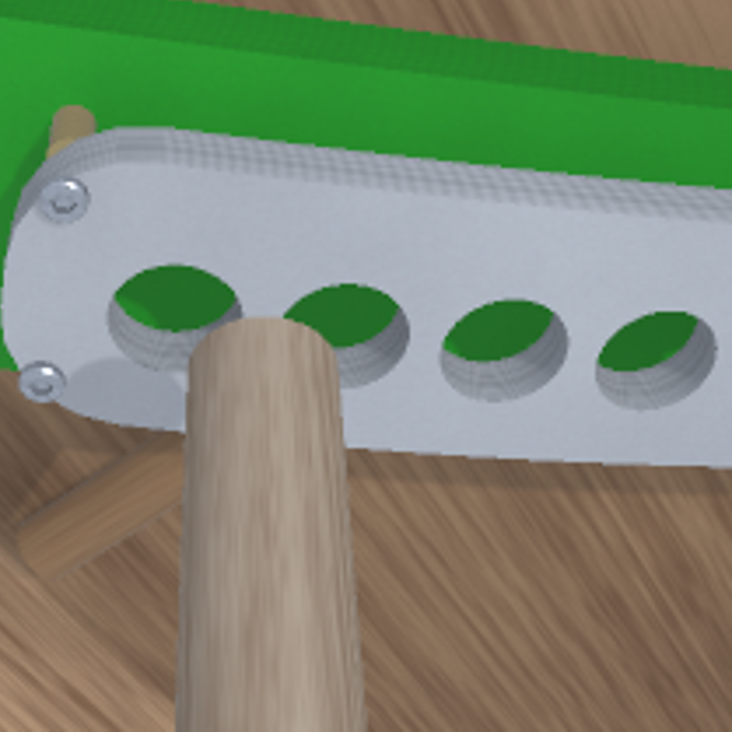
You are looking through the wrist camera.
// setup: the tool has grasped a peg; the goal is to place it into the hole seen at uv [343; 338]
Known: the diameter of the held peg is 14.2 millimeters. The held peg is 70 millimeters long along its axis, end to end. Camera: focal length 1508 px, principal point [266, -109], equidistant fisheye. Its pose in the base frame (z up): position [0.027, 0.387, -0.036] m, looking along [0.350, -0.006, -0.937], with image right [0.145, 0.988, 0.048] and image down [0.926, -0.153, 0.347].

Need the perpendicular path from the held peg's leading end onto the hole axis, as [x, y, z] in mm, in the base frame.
[15.4, 7.9, 0.0]
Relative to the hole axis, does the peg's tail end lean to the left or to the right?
Left
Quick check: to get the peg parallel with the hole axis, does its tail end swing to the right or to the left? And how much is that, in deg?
Right, 2.3°
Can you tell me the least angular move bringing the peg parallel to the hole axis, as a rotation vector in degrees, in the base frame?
[-2, -4, 0]
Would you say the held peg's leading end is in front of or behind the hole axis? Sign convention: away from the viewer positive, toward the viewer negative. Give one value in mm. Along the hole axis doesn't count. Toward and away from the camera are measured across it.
-15
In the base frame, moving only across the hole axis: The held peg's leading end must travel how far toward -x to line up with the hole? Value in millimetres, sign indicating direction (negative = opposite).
-15
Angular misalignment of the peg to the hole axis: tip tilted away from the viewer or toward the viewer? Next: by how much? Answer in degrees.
Toward, 4.3°
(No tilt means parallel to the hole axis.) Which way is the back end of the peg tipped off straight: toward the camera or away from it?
The back end is tipped away from the camera.
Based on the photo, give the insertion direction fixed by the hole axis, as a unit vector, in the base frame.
[0.00, 0.00, -1.00]
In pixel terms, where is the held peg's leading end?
[263, 372]
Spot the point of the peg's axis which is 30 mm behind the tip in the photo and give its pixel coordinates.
[268, 624]
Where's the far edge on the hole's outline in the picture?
[348, 389]
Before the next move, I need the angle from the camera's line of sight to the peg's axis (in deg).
43.1°
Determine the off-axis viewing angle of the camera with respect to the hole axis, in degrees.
37.7°
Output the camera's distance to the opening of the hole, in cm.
17.1 cm
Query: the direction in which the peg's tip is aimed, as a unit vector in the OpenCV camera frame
[-0.02, -0.42, 0.91]
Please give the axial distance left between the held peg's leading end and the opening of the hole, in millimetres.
23 mm
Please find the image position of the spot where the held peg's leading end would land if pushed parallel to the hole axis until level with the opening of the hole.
[252, 236]
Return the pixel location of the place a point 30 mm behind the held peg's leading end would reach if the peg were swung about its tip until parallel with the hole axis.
[280, 605]
